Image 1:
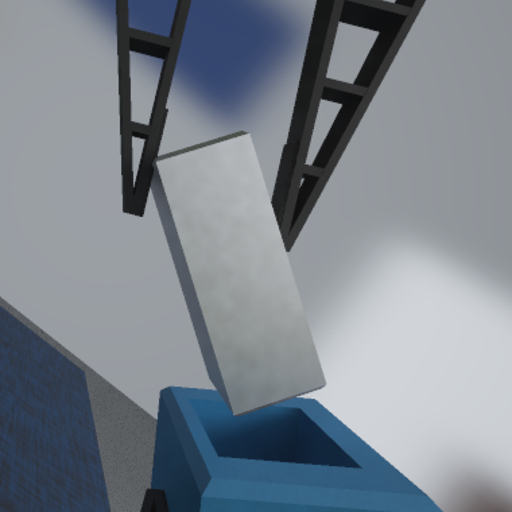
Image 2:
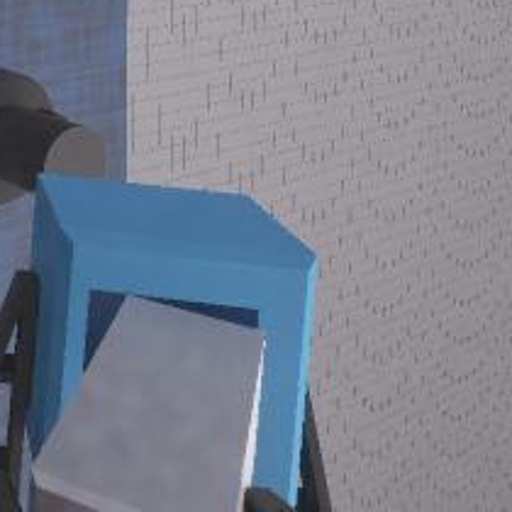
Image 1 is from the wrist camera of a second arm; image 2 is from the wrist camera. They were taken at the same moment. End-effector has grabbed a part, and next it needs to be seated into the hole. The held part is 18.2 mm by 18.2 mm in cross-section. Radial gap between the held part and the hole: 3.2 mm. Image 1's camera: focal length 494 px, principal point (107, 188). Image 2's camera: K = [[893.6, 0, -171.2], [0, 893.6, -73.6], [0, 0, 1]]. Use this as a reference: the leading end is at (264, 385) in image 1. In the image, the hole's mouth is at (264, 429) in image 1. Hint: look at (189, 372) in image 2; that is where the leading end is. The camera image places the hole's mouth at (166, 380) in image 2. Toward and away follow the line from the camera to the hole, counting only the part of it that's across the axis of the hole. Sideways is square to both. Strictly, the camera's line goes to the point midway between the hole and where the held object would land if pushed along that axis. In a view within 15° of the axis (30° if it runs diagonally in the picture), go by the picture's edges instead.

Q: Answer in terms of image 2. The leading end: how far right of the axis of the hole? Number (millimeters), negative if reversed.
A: 3.4

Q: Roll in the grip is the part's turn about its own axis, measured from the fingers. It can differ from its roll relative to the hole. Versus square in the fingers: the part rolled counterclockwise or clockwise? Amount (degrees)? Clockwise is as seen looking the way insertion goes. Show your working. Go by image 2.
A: Across its leading end, its midline runs from (130, 354) to (252, 392)
Square in the fingers, that would run from (130, 354) to (252, 392)
So it's rolled about 0°
Answer: 0°

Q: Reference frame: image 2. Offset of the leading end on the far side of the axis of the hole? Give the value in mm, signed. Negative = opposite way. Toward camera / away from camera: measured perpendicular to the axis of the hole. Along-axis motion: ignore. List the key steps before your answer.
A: Image 2: leading end at (189, 372), hole at (166, 380)
Image 1: leading end at (264, 385), hole at (264, 429)
Let g be the gap along the axis, d the offset away from image 2's camera, and s the offset to the right in image 2
s ≈ 3.4 mm
In image 2 it looks 0.3 mm out along the axis: 0.49 g + 0.87 d - 0.02 s = 0.3
In image 1 it looks 7.9 mm out along the axis: 0.93 g - 0.21 d + 0.3 s = 7.9
Solving: g = 6.6 mm, d = -3.3 mm
Answer: -3.3

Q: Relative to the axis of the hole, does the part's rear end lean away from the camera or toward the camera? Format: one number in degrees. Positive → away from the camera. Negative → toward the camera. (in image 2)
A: -12

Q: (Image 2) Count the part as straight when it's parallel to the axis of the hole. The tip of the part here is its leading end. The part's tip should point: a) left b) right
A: a

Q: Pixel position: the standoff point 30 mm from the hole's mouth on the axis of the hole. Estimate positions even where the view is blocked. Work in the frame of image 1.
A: (278, 272)

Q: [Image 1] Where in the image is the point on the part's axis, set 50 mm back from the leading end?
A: (191, 148)

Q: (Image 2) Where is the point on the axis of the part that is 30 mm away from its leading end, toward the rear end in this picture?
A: (153, 487)

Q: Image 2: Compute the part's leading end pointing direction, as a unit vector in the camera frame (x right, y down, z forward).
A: [0.49, 0.00, 0.87]

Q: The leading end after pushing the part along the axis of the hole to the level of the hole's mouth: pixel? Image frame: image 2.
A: (176, 350)

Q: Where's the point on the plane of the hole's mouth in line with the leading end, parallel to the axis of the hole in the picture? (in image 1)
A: (261, 418)
